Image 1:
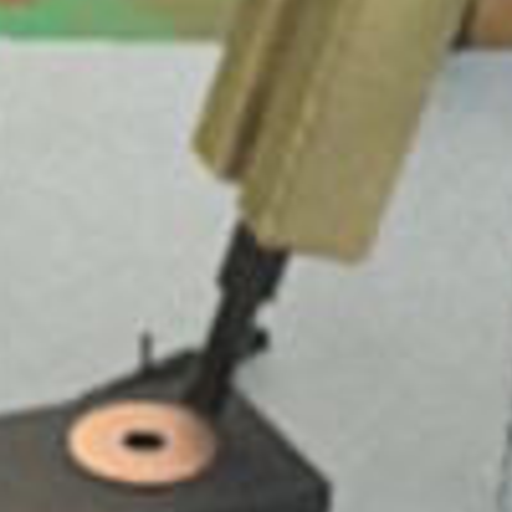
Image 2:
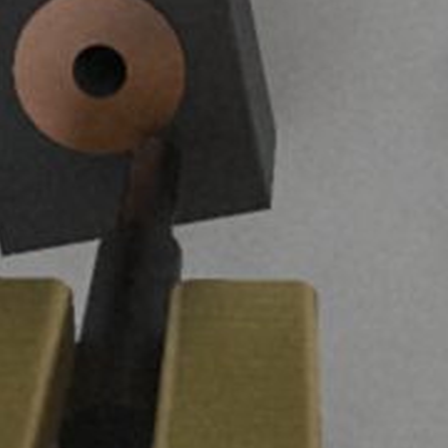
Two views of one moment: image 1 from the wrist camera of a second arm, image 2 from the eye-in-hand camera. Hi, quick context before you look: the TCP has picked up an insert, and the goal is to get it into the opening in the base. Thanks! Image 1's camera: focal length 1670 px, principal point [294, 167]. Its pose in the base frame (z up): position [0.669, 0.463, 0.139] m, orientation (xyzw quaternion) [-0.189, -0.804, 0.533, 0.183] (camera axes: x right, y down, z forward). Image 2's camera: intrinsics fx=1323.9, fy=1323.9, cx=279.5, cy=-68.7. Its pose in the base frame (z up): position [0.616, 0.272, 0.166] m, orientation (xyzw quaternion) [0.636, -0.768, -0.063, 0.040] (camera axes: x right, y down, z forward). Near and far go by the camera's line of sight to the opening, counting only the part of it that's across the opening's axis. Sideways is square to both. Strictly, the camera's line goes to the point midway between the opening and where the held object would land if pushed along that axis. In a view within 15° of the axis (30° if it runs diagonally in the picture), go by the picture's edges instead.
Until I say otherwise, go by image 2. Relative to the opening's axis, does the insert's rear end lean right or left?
right
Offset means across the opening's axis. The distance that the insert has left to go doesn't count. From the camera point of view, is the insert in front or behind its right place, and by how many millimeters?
Behind, 6 mm
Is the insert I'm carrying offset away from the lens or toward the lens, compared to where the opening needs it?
It's offset away from the lens.
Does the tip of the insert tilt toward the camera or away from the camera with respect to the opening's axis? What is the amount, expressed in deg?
14° toward
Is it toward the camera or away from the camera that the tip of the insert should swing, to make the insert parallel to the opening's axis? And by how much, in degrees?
14° away
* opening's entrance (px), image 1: [144, 441]
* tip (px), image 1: [202, 405]
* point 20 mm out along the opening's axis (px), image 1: [153, 298]
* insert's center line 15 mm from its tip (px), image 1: [240, 302]
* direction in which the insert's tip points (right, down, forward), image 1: [-0.34, 0.91, 0.25]
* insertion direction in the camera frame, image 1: [-0.09, 0.93, 0.36]
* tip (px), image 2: [155, 158]
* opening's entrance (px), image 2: [99, 71]
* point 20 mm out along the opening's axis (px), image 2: [65, 126]
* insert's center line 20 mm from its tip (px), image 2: [136, 279]
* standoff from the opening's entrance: 1 mm
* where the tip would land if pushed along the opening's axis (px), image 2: [156, 155]
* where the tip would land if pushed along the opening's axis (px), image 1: [201, 410]
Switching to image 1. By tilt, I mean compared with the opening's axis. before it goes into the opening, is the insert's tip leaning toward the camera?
yes
